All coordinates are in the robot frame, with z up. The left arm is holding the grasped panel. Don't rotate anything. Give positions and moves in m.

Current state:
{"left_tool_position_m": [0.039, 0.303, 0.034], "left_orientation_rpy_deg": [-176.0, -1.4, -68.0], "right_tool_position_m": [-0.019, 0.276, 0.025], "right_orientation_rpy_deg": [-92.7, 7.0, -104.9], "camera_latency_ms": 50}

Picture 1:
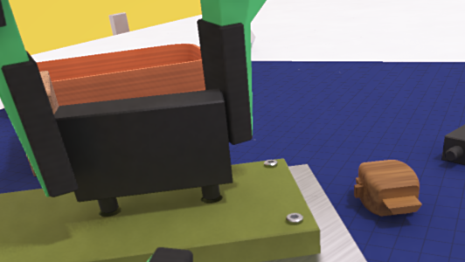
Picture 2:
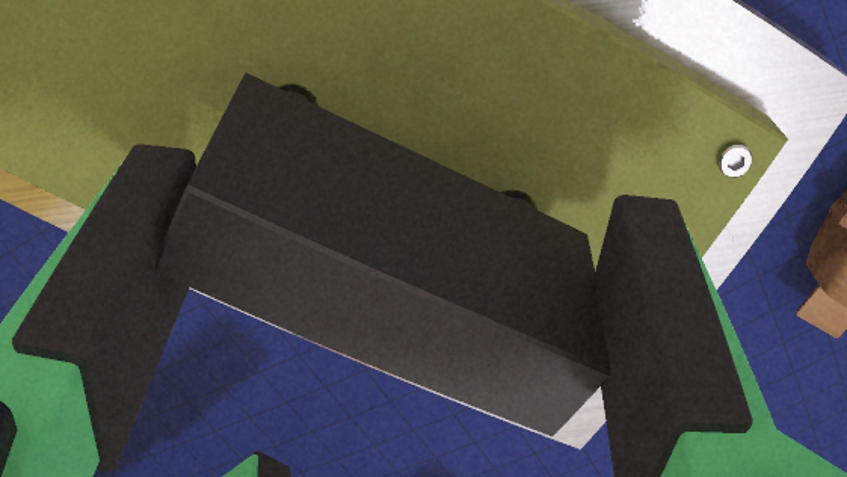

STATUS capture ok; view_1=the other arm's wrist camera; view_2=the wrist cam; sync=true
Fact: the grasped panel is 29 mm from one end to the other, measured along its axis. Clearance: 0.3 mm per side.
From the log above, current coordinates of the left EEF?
[0.039, 0.303, 0.034]
